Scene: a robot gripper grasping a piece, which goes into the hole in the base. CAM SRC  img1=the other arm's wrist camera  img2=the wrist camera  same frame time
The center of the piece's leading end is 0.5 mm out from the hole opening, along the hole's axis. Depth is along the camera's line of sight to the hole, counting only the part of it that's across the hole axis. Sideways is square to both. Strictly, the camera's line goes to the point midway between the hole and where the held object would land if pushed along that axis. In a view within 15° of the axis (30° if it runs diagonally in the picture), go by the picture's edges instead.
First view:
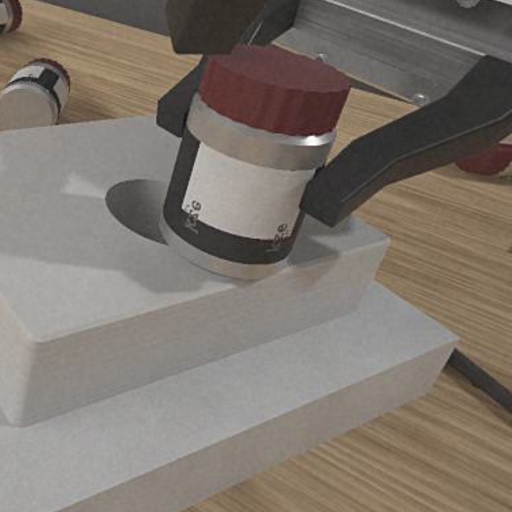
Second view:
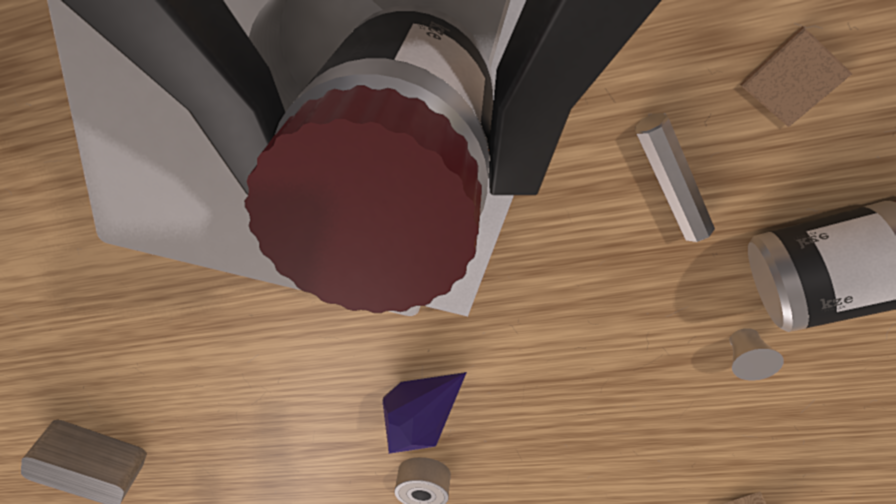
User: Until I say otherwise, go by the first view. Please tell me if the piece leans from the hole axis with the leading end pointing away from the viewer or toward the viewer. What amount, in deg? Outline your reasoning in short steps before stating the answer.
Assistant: If it were straight, the piece would be seen about 60° from end-on
It's seen about 59° from end-on
Its rear end leans 60 - 59 = 1° toward the viewer, so its leading end points away from the viewer
So: away, 1°
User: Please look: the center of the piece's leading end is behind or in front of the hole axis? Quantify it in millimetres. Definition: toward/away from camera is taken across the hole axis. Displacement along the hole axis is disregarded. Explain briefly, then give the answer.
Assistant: The first view: leading end at (219, 243), hole at (166, 211)
The second view: leading end at (415, 87), hole at (331, 76)
Let g be the gap along the axis, d the offset away from the first view's camera, and s the offset to the right in the first view
s ≈ 17.7 mm
In the first view it looks -4.8 mm out along the axis: 0.87 g + 0.49 d - 0.02 s = -4.8
In the second view it looks 16.0 mm across the axis (right is positive): -0.92 d + 0.38 s = 16.0
Solving: g = 0.6 mm, d = -10.1 mm
So: in front, 10.1 mm
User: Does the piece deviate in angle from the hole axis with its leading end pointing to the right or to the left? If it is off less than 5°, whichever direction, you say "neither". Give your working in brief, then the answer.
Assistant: Leading end at (219, 243)
50 mm back along its center line: (268, 94)
If it were straight, that would be at (270, 93)
The difference has a component of 1.7 px to the left
At about 4.03 px/mm, that's 1.7 / 4.03 = 0.4 mm
Its rear end leans asin(0.4 / 50) = 0° that way
So: neither
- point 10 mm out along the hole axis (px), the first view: (174, 185)
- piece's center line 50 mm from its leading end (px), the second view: (372, 200)
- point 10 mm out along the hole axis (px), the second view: (319, 91)
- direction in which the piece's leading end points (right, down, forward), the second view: [0.09, -0.62, 0.78]
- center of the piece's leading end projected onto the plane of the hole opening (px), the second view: (415, 86)
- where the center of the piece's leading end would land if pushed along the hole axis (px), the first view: (218, 244)
